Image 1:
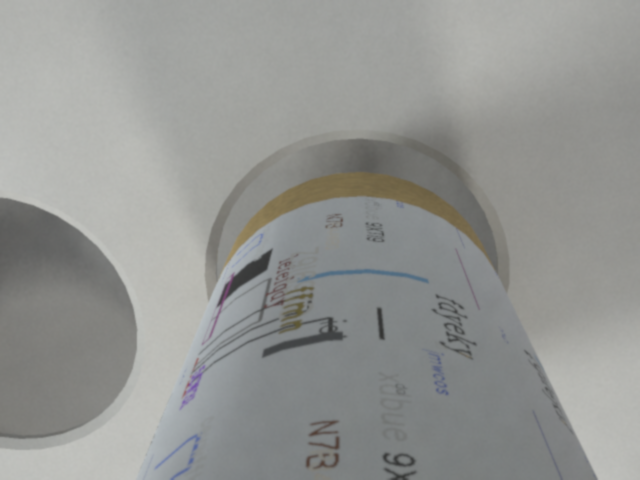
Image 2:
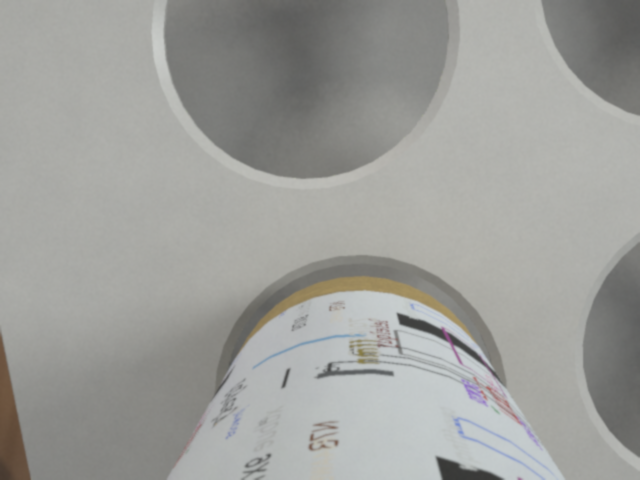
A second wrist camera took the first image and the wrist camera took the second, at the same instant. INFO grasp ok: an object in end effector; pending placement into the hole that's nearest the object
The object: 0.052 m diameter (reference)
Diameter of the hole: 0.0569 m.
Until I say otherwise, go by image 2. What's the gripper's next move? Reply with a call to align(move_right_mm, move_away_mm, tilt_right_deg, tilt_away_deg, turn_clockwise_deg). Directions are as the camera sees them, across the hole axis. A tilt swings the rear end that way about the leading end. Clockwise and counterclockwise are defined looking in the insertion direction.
align(0.0, 1.5, 0, 0, 0)
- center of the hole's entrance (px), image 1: (356, 280)
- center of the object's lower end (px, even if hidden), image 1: (356, 299)
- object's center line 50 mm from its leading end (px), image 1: (361, 463)
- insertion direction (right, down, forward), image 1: [0.03, -0.35, 0.94]
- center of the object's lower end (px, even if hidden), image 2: (359, 402)
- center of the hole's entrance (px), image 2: (359, 399)
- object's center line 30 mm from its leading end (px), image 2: (361, 466)
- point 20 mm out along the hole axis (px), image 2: (360, 436)
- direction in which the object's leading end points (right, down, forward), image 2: [0.04, -0.12, 0.99]
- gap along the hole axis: 6 mm
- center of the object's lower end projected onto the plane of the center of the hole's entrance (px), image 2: (359, 392)
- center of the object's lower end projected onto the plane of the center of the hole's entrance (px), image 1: (356, 286)
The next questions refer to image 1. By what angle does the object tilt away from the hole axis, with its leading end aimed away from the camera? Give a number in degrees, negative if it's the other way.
0
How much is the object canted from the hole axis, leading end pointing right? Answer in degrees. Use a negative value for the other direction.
0
